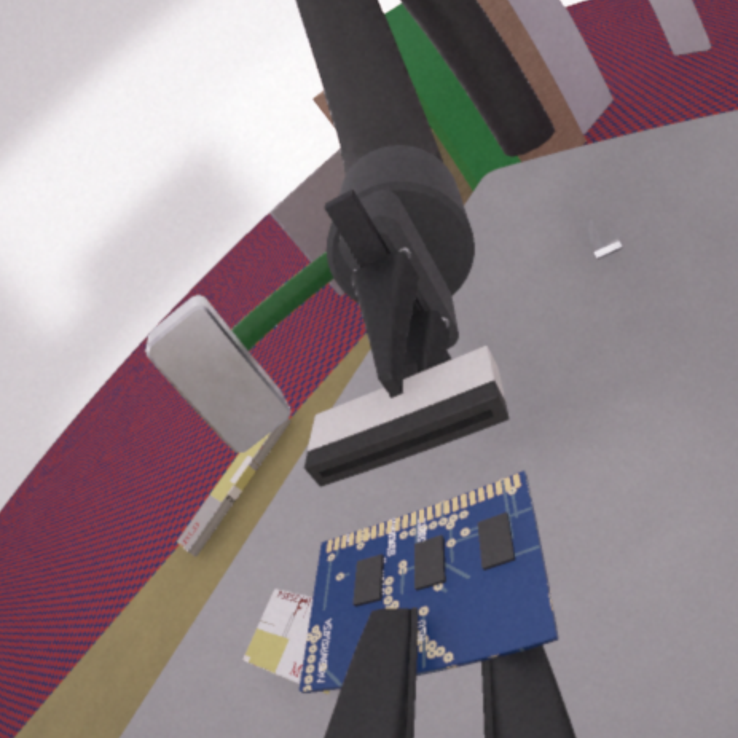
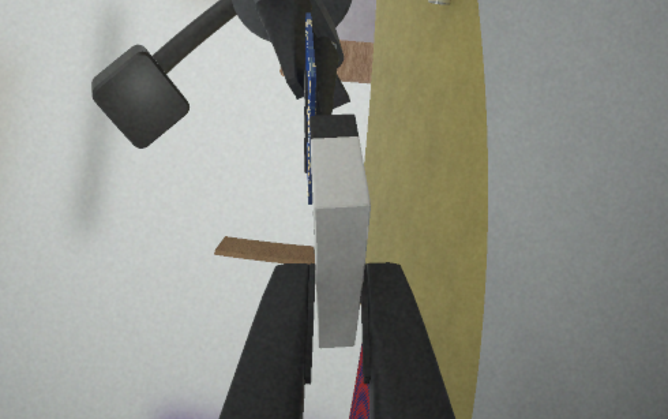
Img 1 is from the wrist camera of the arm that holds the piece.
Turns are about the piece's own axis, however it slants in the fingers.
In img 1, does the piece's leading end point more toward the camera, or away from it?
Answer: Away
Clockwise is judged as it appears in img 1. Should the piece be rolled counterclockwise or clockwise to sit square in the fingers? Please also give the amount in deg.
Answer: 26° clockwise
